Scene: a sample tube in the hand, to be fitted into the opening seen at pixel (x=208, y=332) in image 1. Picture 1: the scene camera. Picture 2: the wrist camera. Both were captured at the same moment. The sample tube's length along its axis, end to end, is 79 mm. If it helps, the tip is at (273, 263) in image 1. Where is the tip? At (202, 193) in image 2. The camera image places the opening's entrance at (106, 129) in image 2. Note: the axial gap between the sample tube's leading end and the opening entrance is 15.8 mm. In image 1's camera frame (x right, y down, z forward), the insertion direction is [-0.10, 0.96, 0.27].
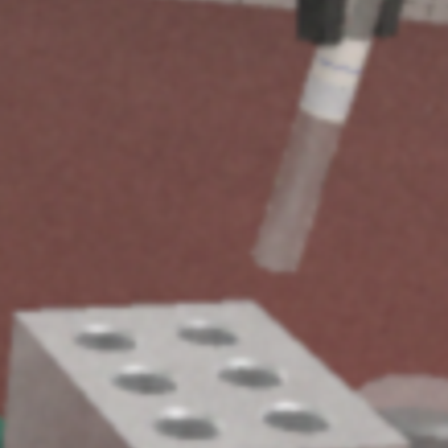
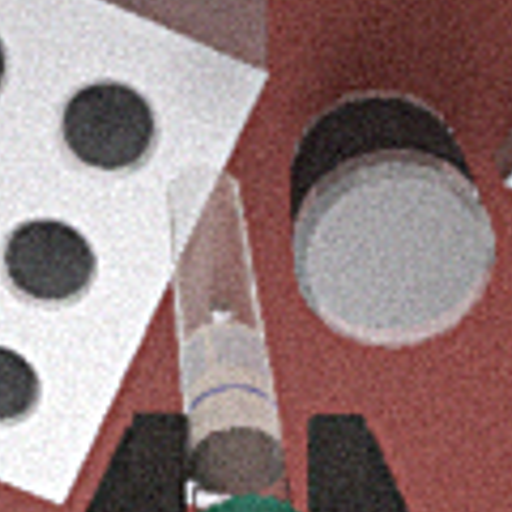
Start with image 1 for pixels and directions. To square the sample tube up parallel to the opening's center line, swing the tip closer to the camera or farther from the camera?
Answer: closer
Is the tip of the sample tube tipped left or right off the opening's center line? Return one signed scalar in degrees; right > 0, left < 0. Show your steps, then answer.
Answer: Tip at (273, 263)
50 mm back along its center line: (336, 67)
If it were straight, that would be at (296, 57)
The difference has a component of 41.1 px right
At about 4.36 px/mm, that's 41.1 / 4.36 = 9.4 mm
Its rear end leans asin(9.4 / 50) = 11° that way, so its tip points left
Final answer: -11
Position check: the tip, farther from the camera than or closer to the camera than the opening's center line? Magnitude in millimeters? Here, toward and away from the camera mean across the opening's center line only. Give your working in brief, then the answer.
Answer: Image 1: tip at (273, 263), opening at (208, 332)
Image 2: tip at (202, 193), opening at (106, 129)
Let g be the gap along the axis, d the offset away from image 1's camera, and s the offset to the right in image 1
s ≈ 13.5 mm
In image 1 it looks 17.8 mm out along the axis: 0.94 g + 0.35 d = 17.8
In image 2 it looks 4.7 mm out along the axis: 0.34 g - 0.81 d + 0.48 s = 4.7
Solving: g = 15.7 mm, d = 8.8 mm
Final answer: farther, 8.8 mm
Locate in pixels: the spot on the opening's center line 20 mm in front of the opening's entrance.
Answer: (216, 251)
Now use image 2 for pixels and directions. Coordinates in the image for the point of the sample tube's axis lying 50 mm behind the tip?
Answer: (230, 414)
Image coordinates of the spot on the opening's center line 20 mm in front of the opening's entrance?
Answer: (92, 175)
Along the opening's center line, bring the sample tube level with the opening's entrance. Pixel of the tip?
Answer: (206, 156)
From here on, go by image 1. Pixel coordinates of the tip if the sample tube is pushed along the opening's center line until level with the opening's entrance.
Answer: (266, 326)
